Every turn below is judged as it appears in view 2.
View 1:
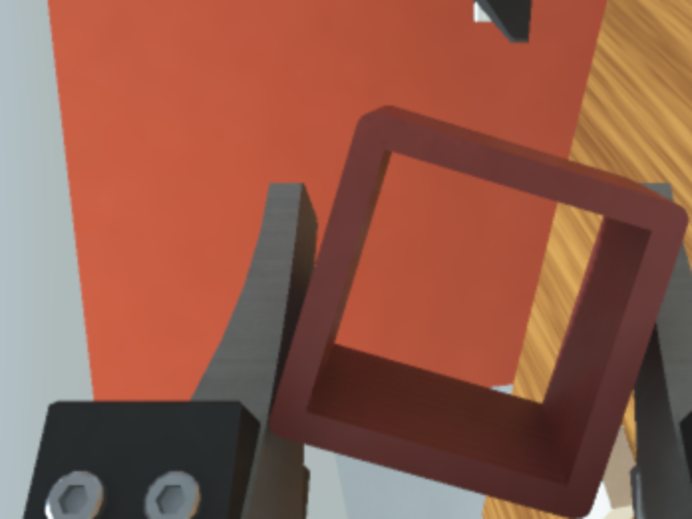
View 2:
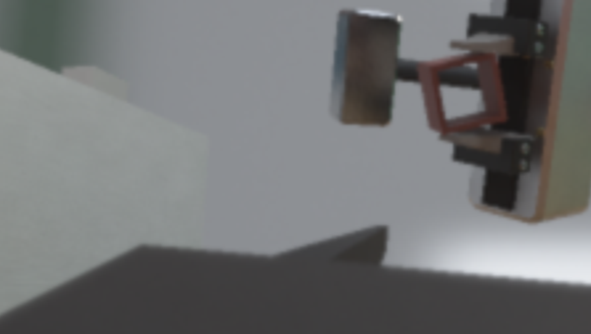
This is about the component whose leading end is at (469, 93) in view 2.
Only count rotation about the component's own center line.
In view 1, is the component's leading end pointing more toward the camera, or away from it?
away
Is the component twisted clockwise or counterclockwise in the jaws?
counterclockwise
